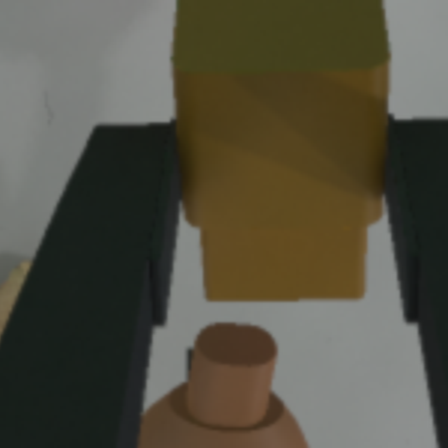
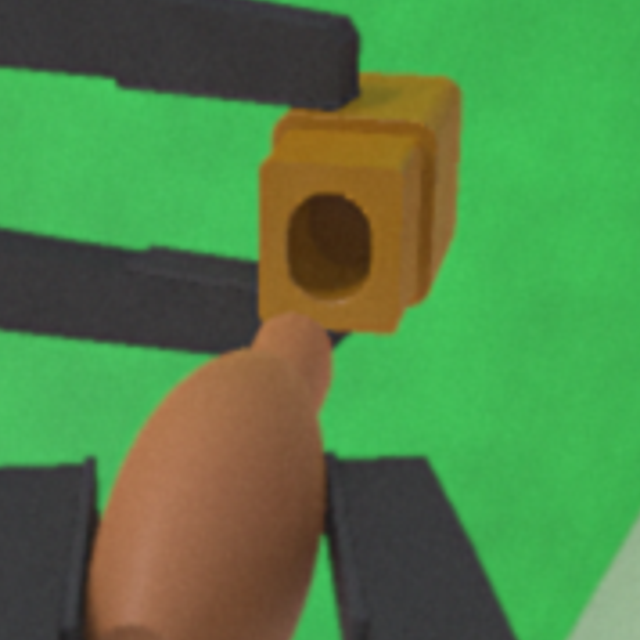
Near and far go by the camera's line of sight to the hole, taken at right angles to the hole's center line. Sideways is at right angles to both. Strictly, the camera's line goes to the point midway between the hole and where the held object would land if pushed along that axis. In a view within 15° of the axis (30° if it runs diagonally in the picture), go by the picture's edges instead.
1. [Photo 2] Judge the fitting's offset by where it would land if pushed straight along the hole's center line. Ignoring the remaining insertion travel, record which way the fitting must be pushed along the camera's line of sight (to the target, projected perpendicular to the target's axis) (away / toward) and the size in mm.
Toward, 4.9 mm

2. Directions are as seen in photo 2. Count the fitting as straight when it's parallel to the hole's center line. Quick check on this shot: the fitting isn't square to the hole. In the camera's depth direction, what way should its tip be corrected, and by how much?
Away from the camera, 8°

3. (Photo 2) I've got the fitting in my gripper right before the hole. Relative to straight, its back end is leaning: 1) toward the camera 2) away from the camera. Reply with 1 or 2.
2
